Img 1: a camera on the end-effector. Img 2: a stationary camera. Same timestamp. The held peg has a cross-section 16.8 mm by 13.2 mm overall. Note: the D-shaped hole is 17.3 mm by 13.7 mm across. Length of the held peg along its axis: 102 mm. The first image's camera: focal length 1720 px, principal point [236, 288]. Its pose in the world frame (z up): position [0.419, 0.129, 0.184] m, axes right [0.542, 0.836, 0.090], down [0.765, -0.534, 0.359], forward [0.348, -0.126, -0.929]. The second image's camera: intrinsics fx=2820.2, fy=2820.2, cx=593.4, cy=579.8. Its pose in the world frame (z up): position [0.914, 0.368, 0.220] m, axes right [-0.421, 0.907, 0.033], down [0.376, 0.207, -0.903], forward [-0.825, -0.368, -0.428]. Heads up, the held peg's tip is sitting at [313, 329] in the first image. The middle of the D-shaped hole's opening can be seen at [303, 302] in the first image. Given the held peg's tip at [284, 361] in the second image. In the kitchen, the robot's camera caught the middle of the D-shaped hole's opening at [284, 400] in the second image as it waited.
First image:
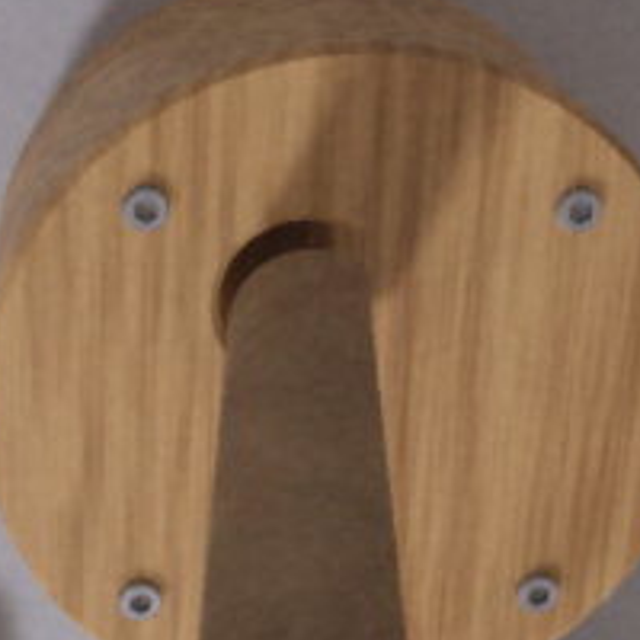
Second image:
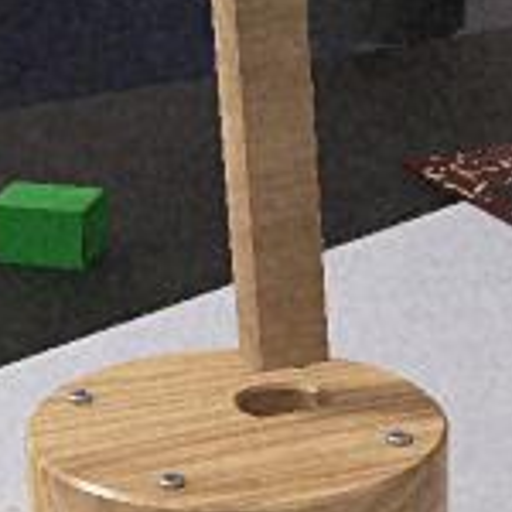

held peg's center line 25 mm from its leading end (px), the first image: [316, 441]
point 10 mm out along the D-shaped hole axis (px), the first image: [316, 340]
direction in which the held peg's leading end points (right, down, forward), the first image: [0.03, -0.36, 0.93]
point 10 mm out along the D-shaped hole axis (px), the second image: [283, 351]
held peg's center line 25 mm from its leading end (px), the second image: [275, 230]
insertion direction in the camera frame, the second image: [-0.03, 0.90, 0.43]
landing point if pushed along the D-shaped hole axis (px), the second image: [285, 400]
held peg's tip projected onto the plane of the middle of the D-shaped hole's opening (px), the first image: [303, 300]
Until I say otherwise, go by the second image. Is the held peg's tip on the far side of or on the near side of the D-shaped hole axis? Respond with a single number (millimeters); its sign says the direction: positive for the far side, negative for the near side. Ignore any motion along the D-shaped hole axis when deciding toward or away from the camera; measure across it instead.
0
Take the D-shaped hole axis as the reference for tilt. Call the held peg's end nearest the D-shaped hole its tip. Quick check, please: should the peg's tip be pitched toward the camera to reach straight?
No
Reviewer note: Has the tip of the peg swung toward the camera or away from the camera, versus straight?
The tip has swung 6° toward the camera.
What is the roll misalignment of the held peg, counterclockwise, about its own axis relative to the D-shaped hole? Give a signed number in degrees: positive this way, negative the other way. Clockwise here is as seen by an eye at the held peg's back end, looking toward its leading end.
0
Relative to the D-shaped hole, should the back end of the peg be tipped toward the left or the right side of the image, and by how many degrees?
Toward the right side, 3 degrees
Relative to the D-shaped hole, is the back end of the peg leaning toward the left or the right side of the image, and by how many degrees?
Toward the left side, 3 degrees
